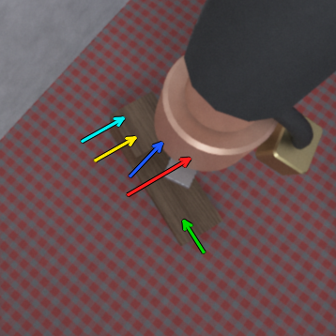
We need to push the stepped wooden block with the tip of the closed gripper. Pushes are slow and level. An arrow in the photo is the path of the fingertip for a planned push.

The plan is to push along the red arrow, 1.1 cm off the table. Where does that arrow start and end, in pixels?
From (128, 194) to (189, 158)

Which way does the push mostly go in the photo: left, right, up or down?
right

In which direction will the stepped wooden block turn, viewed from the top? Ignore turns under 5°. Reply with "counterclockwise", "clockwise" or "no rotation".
counterclockwise
